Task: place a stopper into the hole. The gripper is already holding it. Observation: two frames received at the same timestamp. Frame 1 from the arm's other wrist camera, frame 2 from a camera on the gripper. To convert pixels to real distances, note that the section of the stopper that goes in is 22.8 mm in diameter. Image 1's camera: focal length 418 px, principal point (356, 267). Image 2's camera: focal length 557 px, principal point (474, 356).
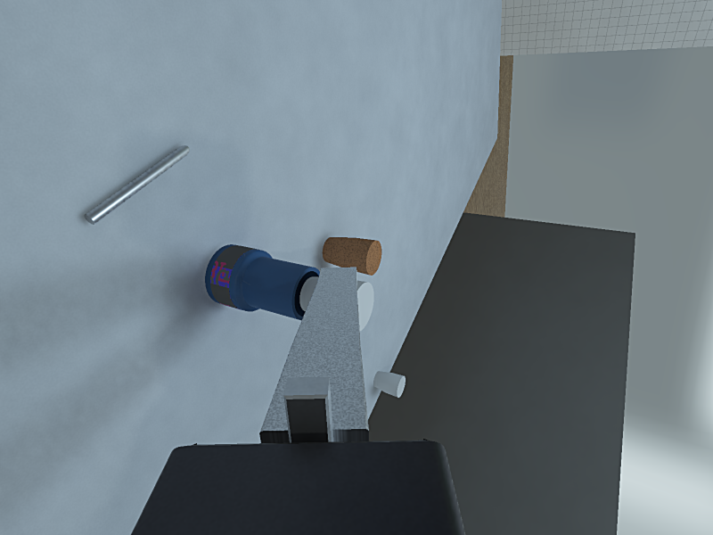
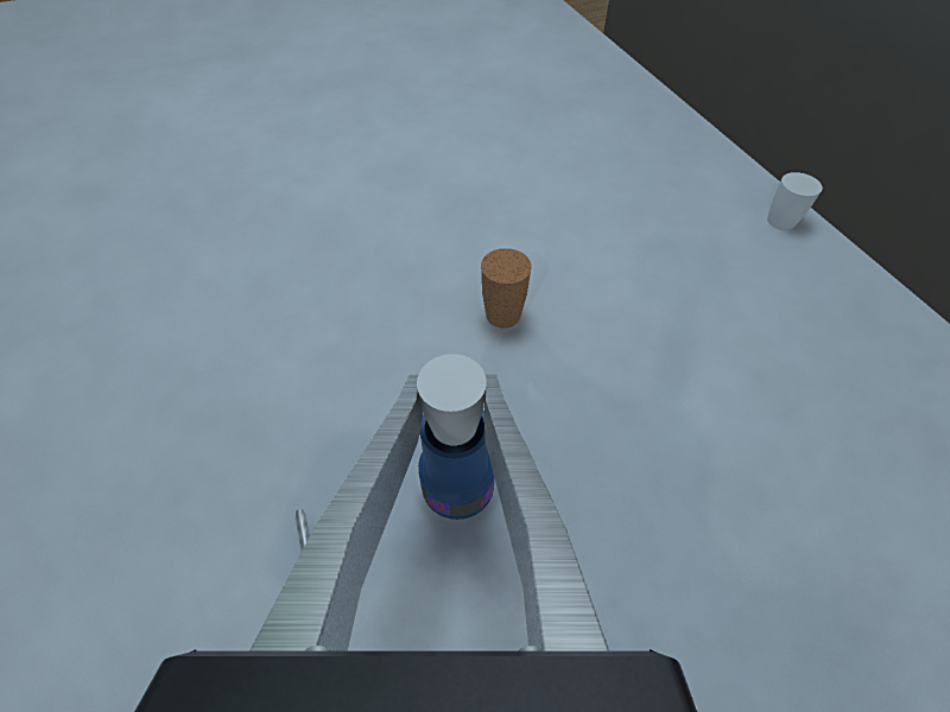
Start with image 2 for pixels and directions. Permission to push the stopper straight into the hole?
Yes. It's lined up and straight, so guide it straight in.
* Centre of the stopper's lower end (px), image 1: (310, 294)
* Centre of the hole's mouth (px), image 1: (308, 293)
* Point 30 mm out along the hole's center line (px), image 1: (360, 306)
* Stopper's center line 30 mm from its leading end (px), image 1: (362, 307)
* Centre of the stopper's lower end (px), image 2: (454, 425)
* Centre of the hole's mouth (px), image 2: (454, 426)
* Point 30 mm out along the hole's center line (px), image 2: (452, 383)
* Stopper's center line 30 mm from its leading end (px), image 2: (451, 381)
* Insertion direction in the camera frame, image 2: [0.00, 0.60, 0.80]
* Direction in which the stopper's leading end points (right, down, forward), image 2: [0.00, 0.60, 0.80]
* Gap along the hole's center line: 1 mm
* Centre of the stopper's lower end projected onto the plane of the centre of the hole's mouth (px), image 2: (454, 426)
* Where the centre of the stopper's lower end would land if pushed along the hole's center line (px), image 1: (308, 293)
